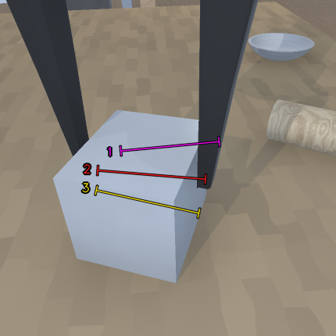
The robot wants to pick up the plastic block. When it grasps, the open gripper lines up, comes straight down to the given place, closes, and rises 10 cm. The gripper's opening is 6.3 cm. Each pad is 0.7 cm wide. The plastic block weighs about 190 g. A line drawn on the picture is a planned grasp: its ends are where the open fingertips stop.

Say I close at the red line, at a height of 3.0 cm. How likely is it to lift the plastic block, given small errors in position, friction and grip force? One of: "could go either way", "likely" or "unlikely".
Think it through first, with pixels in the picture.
Open fingertips: (97, 170) and (205, 179)
Way in: clear.
The fingers overlap it by 2.6 cm from their tips.
Width at the pads: 5.7 cm
Once gripped, the pads press on it about 5° from head-on.
Weight: about 190 g
Center of mass: (144, 189), 1.1 cm horizontally from the middle of where it's gripped
The pads can hold that.
Answer: likely
